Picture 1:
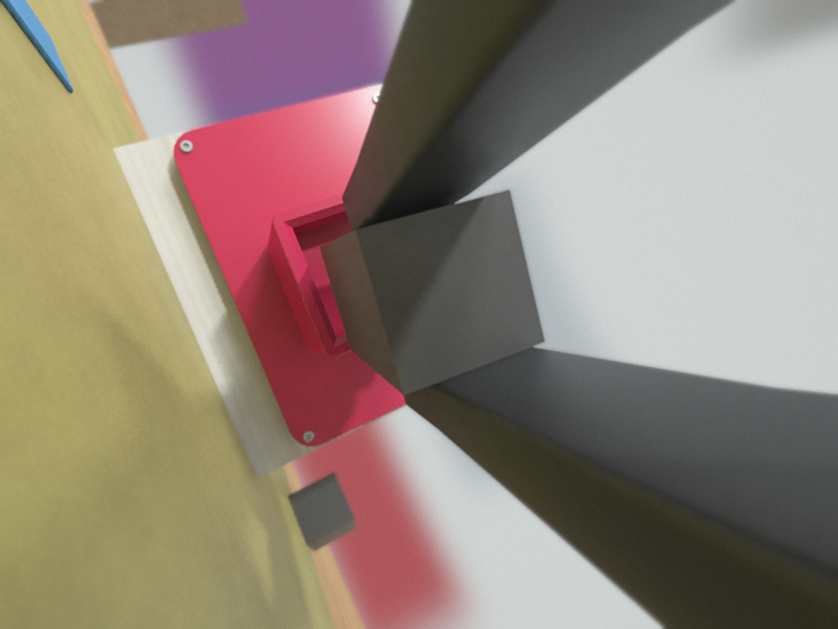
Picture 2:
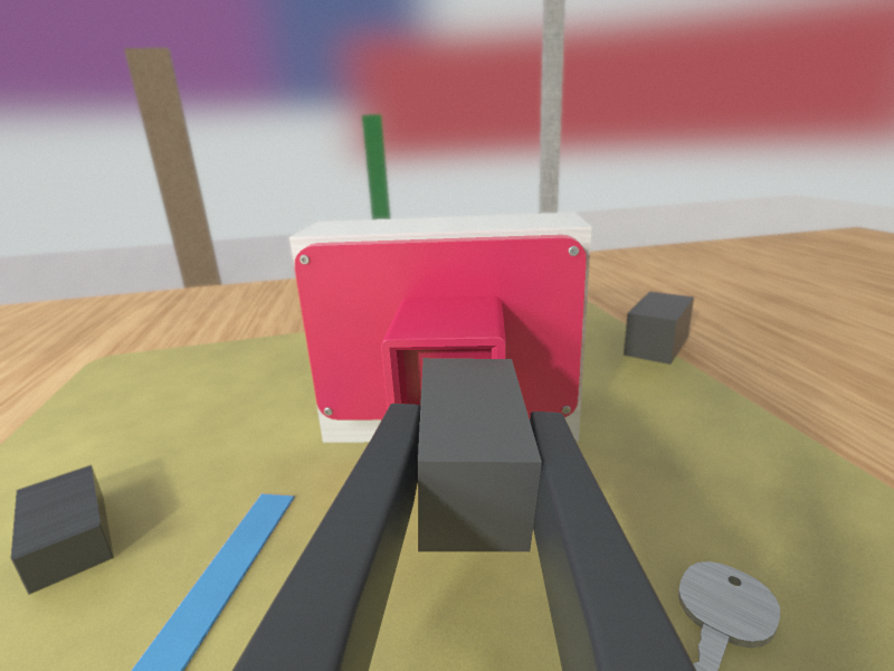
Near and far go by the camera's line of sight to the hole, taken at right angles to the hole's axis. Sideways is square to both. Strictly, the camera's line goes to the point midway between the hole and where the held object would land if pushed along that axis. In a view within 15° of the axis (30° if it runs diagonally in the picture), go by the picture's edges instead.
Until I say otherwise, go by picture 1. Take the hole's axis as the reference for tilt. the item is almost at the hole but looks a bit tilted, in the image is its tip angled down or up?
its tip is angled up.

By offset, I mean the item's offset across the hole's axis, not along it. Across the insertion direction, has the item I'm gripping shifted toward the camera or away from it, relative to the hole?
It has shifted away from the camera.

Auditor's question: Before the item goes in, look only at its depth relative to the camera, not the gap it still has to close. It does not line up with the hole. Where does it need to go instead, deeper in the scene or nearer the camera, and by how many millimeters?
Nearer the camera, 1.0 mm

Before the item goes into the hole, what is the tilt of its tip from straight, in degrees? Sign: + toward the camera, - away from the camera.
-3°

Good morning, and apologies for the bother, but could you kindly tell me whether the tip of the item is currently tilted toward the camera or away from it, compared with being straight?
Away

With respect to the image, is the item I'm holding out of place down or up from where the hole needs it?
down

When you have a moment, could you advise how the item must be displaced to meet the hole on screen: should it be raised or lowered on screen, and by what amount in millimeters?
Raised, 7.5 mm

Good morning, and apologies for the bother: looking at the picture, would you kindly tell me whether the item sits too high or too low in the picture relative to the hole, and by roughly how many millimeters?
Too low, by 7.5 mm

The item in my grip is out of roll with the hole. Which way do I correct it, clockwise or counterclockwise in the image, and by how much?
Counterclockwise, by 4°.
